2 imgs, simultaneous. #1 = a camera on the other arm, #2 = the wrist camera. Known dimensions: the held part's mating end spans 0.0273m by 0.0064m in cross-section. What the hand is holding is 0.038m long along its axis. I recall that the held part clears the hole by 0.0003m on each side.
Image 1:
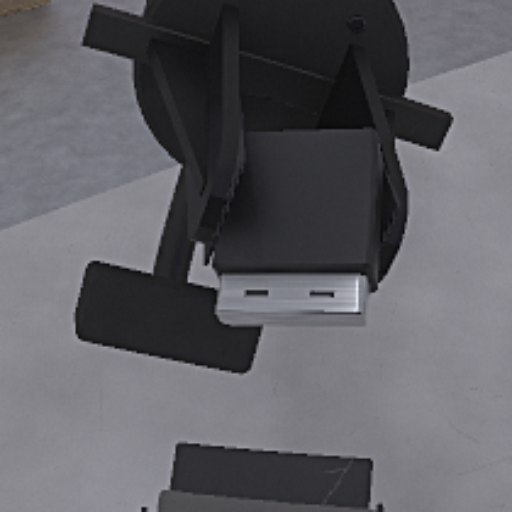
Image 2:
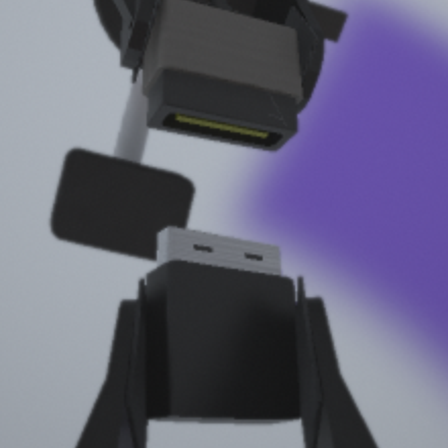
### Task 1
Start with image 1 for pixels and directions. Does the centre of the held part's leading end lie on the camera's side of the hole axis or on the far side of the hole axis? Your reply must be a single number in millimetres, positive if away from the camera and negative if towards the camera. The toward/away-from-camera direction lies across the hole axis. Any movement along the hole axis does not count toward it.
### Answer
-2.3

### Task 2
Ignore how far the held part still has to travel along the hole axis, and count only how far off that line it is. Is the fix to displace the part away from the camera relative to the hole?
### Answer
Yes

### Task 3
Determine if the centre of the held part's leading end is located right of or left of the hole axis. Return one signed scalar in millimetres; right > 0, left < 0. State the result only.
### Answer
-0.3

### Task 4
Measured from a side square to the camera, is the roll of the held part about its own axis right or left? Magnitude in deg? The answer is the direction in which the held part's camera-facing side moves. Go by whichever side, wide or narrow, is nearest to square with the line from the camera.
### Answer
14° left

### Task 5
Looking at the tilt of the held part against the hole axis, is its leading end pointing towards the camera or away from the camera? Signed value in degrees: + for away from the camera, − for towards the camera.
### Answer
0

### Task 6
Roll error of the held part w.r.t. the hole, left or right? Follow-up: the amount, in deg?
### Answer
7° left

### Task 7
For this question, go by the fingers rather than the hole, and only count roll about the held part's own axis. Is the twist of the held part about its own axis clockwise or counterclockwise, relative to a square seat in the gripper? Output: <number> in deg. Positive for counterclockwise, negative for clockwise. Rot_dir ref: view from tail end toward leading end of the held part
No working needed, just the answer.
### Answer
-30
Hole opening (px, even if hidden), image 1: (276, 459)
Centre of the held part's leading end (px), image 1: (290, 319)
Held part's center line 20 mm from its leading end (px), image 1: (301, 223)
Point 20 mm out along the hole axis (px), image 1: (288, 351)
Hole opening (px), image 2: (223, 130)
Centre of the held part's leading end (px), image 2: (220, 240)
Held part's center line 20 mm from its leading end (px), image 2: (222, 333)
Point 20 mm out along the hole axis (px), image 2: (224, 213)
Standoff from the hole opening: 25.3 mm
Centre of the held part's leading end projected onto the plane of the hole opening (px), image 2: (219, 134)
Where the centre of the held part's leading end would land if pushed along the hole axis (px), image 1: (274, 456)

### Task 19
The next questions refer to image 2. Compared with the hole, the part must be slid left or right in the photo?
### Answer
Right
